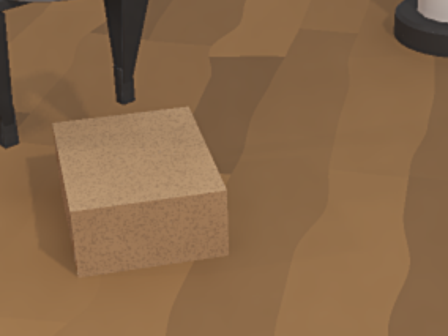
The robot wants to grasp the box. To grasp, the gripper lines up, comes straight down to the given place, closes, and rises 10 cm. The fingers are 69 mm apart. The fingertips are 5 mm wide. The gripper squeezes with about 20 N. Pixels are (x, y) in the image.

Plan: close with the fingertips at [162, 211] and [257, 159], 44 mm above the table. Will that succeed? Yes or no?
No
